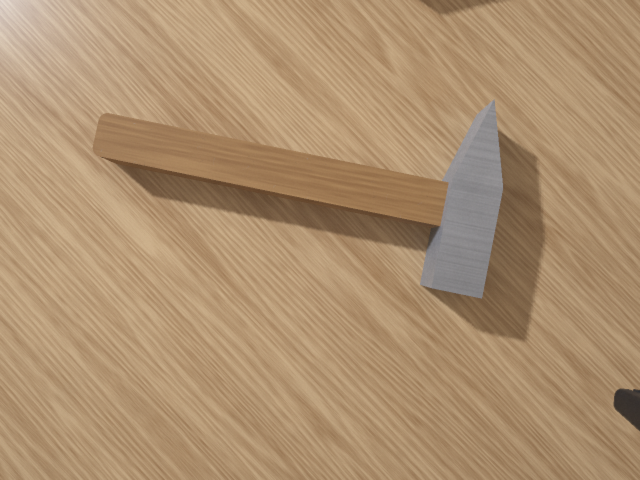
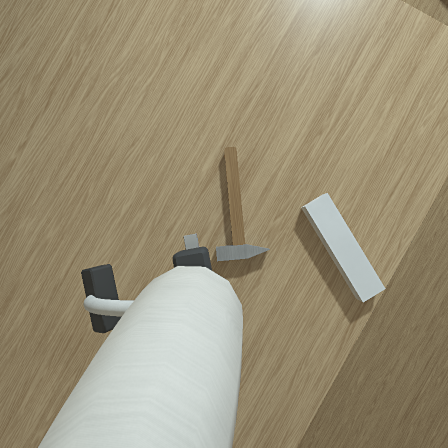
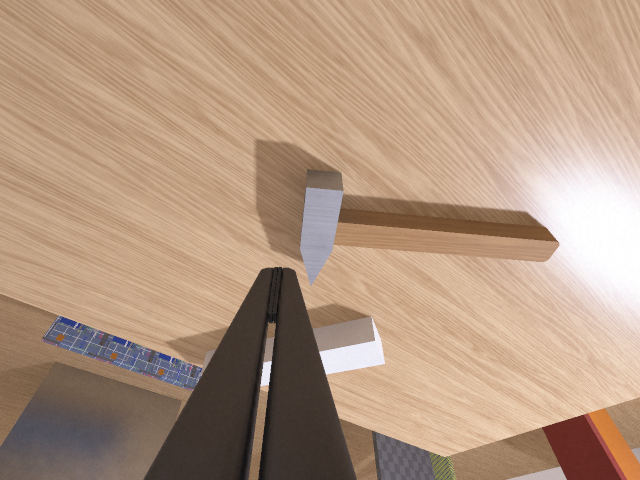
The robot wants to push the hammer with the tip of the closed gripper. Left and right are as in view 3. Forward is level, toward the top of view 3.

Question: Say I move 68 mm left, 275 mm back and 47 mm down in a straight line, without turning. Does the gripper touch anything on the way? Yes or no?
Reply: No
